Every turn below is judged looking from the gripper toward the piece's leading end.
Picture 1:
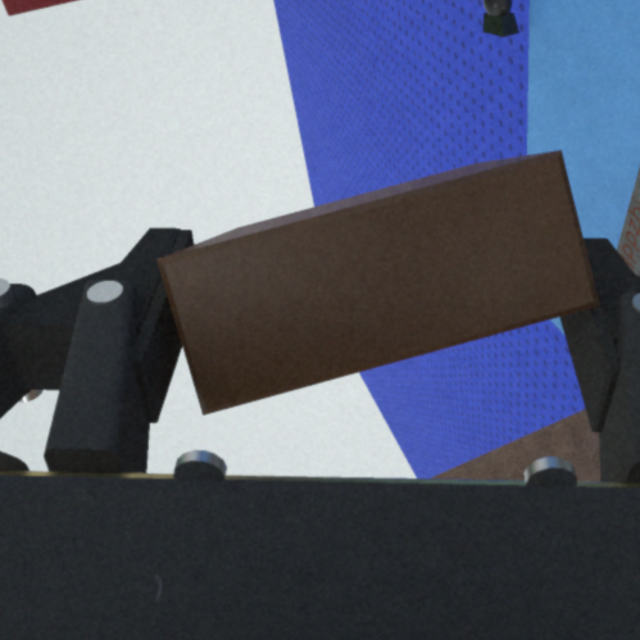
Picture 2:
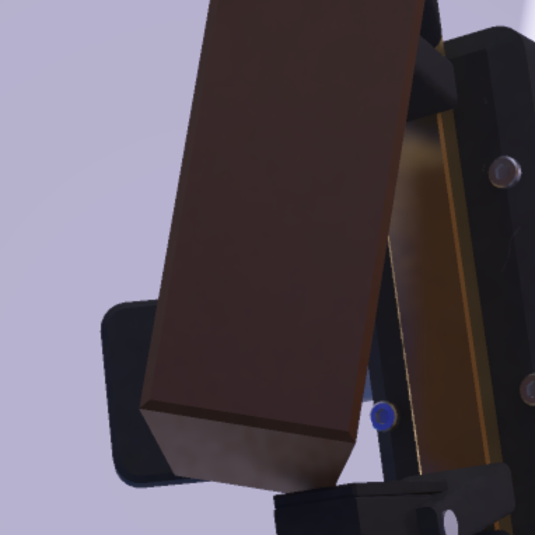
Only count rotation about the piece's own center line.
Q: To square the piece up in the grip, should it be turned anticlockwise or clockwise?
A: Clockwise

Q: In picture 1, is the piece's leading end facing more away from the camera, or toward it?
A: Away

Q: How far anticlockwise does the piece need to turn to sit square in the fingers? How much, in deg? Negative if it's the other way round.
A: -16
